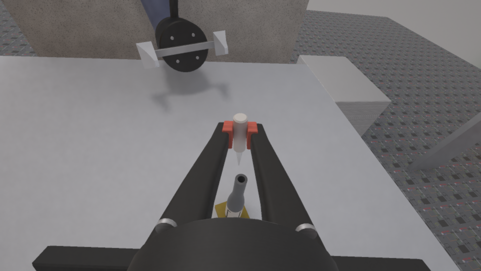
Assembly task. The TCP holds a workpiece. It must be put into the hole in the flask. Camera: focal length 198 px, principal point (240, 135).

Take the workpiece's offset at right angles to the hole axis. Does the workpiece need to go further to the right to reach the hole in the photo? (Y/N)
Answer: Y

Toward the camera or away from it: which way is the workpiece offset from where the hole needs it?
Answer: Away

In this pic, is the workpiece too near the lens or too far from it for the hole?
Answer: Too far

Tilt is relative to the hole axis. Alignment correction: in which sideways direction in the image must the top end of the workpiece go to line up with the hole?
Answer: Right
